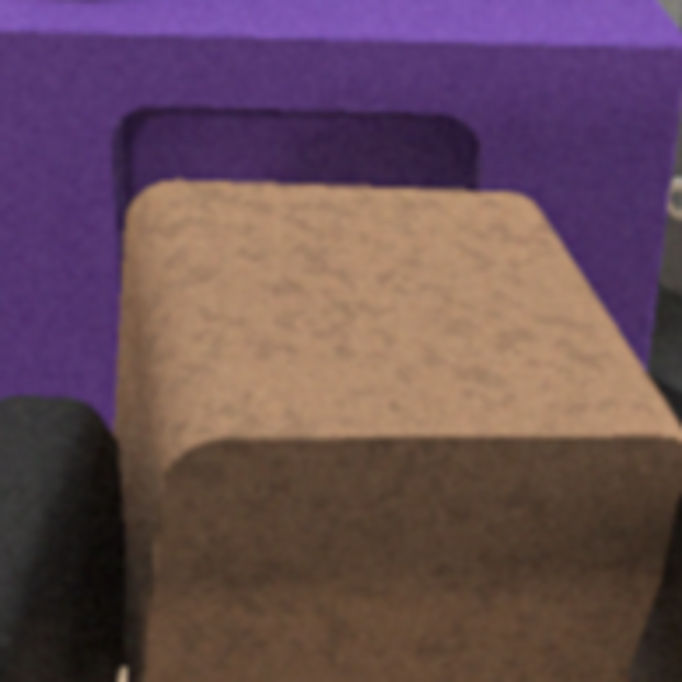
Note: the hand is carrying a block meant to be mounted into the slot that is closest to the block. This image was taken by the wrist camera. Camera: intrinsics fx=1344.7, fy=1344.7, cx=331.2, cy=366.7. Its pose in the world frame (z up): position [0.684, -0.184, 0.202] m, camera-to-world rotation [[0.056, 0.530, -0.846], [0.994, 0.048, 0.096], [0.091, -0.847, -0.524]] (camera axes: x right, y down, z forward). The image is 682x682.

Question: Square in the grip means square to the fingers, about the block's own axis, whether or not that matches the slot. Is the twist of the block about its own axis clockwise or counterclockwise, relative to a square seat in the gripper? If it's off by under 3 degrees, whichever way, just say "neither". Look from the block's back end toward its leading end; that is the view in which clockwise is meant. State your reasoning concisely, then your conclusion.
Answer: Across its leading end, its midline runs from [117, 365] to [508, 367]
Square in the fingers, that would run from [117, 387] to [512, 346]
So it's rolled about 8° clockwise
Answer: Clockwise

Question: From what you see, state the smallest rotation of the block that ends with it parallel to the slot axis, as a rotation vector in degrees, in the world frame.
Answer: [0, -7, -14]

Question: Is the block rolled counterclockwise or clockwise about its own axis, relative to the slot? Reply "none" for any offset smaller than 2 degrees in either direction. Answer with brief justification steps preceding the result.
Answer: Across its leading end, its midline runs from [117, 365] to [508, 367]
Matched to the slot, that would run from [117, 384] to [512, 348]
So it's rolled about 7° clockwise
Answer: Clockwise

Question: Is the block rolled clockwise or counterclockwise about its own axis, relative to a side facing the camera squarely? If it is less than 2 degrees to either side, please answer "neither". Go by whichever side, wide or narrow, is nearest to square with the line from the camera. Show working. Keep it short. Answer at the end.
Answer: Across its leading end, its midline runs from [117, 365] to [508, 367]
Square to the camera, that would run from [128, 426] to [510, 306]
So it's rolled about 22° clockwise
Answer: Clockwise

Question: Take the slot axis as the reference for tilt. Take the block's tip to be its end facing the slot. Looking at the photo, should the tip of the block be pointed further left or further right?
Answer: It should be pointed further right.

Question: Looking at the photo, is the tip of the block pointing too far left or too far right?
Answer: It's pointing too far left.

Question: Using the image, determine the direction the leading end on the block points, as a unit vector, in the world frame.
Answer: [-0.99, -0.13, 0.04]

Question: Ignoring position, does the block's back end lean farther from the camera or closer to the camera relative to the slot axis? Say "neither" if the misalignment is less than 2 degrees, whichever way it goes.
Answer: Farther

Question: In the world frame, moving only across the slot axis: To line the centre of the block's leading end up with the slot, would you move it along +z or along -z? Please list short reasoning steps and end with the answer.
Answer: Move right ≈ -2.2 mm, along [0.12, 0.99, -0.05]
Move farther from the camera ≈ 1.1 mm, along [0.07, -0.06, -1.00]
z: -2.2 × -0.05 + 1.1 × -1.0 = -1.0 mm
Answer: -z

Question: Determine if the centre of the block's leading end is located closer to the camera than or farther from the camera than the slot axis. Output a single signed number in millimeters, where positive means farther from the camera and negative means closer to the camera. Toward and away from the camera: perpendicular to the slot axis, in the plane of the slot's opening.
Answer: -1.1

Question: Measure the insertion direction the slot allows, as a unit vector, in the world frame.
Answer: [-0.99, 0.11, -0.07]
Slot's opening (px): [295, 282]
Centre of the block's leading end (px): [319, 366]
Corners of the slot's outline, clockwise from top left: [108, 104], [484, 114], [463, 442], [129, 430]
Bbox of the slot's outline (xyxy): [108, 104, 484, 442]
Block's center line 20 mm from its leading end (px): [400, 624]
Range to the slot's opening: 8.7 cm
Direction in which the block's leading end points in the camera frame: [-0.18, -0.57, 0.80]
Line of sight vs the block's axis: 36 degrees
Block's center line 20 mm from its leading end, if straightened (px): [292, 580]
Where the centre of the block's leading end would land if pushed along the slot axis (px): [331, 272]
